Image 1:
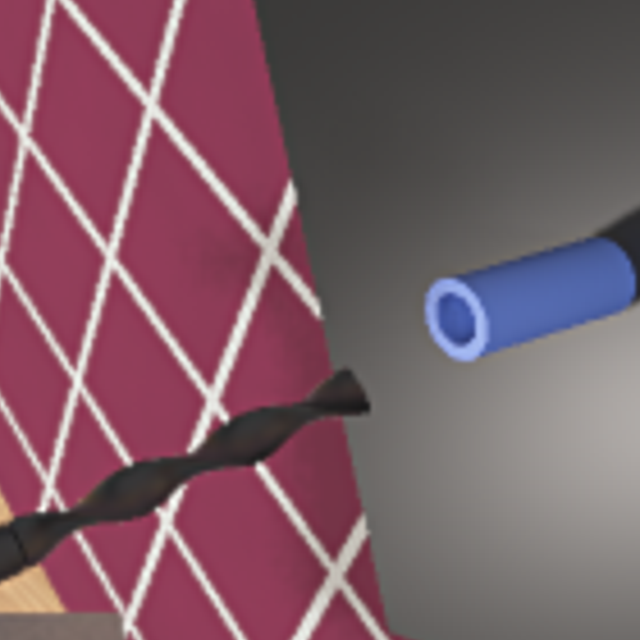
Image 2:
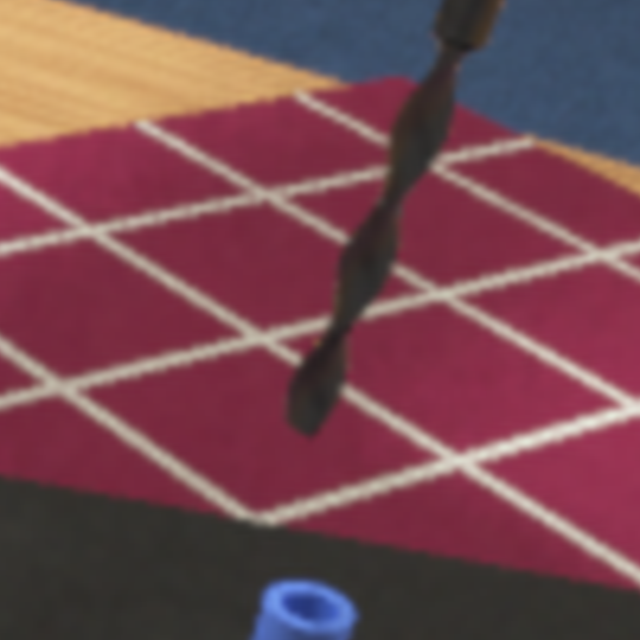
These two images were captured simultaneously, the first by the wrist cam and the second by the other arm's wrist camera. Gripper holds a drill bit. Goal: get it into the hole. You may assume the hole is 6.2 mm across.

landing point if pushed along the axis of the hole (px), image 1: x=498, y=345

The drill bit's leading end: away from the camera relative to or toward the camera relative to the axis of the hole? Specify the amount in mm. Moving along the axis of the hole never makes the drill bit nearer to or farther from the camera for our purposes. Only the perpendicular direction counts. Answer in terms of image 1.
5 mm toward
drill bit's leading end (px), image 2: x=299, y=426
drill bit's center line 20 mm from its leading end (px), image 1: x=188, y=466
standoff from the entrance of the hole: 19 mm
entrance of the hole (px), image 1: x=455, y=319
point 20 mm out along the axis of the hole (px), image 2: x=360, y=438

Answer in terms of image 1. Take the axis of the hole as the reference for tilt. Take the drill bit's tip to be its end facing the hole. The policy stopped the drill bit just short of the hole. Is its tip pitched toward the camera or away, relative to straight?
Its tip is pitched toward the camera.

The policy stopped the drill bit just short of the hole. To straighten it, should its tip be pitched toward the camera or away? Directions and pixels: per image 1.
Its tip should be pitched away from the camera.
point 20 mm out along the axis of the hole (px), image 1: x=307, y=363
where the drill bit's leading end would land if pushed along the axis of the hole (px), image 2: x=255, y=582
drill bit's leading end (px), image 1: x=357, y=389
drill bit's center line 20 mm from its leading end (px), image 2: x=375, y=238
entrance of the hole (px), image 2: x=310, y=606

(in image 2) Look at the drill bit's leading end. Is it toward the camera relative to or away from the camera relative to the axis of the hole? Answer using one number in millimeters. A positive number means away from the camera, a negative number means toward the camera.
2

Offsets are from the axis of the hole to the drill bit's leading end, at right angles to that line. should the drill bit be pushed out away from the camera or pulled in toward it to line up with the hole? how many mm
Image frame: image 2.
pulled in toward the camera, 2 mm

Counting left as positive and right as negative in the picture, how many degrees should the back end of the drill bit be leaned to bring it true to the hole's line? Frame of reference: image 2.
6°

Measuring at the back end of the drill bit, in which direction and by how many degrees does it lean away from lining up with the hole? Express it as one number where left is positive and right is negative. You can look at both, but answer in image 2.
-6°

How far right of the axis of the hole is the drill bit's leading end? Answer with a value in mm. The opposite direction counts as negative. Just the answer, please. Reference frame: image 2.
-6

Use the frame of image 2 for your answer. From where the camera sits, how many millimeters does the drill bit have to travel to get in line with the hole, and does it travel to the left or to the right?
6 mm, to the right
